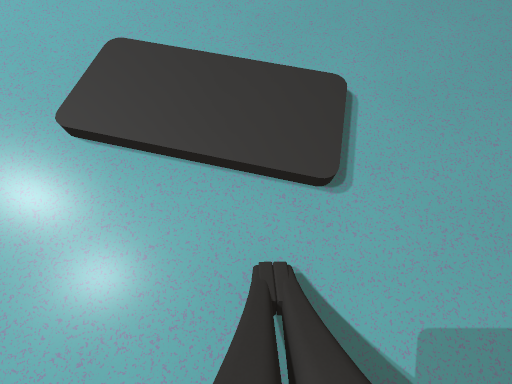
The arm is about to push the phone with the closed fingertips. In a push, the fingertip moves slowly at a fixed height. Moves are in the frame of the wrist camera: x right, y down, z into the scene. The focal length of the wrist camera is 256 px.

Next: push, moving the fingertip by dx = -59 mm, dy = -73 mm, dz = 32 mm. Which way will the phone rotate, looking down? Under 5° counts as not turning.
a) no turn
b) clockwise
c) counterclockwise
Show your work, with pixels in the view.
The push goes from [272, 268] to [167, 128].
In the view, it goes mostly up.
The center of mass is at [209, 103].
The push's line passes left of the center of mass.
Pushing up, left of the center of mass, turns it clockwise.
Answer: b
